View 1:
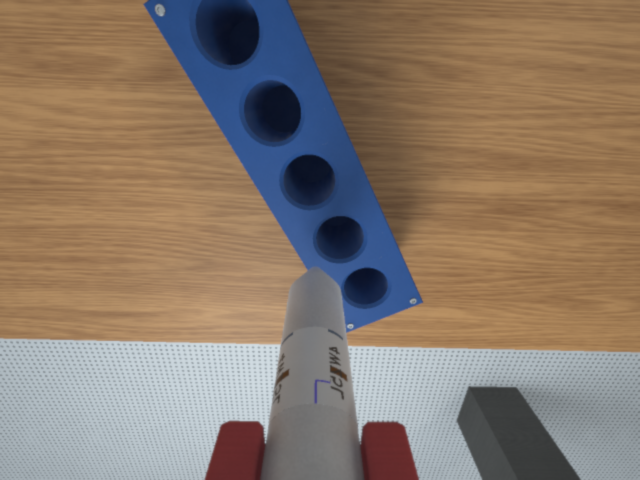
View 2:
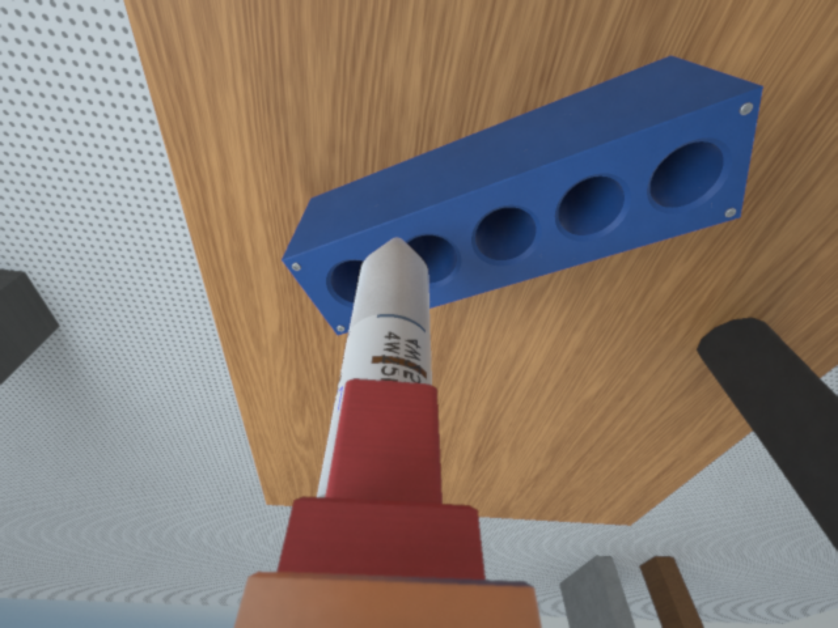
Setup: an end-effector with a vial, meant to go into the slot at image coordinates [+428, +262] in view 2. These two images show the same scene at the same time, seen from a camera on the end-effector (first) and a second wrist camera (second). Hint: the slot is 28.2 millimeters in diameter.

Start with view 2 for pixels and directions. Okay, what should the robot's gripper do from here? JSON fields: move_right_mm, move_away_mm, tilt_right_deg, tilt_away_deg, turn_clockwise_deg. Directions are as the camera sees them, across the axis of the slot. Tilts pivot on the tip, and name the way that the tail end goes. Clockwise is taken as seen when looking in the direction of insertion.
{"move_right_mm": 14.6, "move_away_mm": 15.8, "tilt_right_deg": 0, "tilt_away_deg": 0, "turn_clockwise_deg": 0}
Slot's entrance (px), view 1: [340, 239]
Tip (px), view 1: [315, 271]
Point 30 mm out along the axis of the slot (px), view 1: [344, 265]
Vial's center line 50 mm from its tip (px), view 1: [314, 332]
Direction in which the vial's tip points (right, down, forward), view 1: [-0.01, -0.42, 0.91]
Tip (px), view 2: [397, 244]
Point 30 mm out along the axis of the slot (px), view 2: [429, 301]
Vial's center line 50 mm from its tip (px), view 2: [391, 320]
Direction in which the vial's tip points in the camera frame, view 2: [0.00, -0.66, 0.75]
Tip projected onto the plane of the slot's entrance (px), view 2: [398, 233]
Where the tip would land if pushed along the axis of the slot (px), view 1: [315, 263]

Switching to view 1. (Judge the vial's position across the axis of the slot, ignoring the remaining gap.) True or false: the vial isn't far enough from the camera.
False

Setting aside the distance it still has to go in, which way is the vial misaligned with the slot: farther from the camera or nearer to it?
Farther
